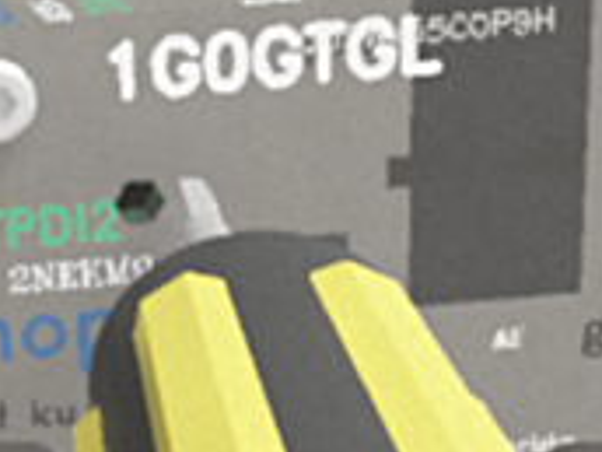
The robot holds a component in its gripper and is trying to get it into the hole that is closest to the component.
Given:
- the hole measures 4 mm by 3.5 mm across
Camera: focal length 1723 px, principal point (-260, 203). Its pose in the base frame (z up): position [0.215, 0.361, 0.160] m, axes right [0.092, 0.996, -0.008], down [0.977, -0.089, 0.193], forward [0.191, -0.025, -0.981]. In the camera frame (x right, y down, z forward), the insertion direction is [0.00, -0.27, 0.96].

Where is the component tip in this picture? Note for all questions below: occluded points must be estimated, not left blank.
(189, 197)
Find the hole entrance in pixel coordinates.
(139, 202)
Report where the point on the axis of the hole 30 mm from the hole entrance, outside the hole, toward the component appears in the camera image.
(251, 339)
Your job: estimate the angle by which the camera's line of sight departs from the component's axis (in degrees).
17
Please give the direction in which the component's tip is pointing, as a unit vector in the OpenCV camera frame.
[0.15, -0.28, 0.95]
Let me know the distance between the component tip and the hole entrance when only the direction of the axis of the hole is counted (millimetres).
2.5
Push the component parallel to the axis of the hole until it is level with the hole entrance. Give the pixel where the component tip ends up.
(181, 188)
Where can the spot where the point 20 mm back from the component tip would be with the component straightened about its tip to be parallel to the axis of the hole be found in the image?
(267, 282)
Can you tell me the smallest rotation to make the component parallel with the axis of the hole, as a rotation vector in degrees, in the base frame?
[-8, 0, 1]
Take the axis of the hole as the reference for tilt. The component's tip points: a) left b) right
b
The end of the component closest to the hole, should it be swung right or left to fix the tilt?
It should be swung left.
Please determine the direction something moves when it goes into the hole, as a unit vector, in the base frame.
[-0.08, 0.00, -1.00]
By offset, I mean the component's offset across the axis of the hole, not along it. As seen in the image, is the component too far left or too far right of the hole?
Too far right
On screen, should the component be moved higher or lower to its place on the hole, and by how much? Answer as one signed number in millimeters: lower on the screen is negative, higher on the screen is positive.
-1.1 mm
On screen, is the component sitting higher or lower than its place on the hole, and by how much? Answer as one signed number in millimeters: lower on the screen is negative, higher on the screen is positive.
+1.1 mm
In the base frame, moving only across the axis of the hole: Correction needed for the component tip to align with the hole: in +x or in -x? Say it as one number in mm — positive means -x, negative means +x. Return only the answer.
-0.8
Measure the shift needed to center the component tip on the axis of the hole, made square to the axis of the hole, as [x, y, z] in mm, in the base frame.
[0.8, -3.2, -0.1]
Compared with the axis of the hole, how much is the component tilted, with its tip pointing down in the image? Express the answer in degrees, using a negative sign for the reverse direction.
-1
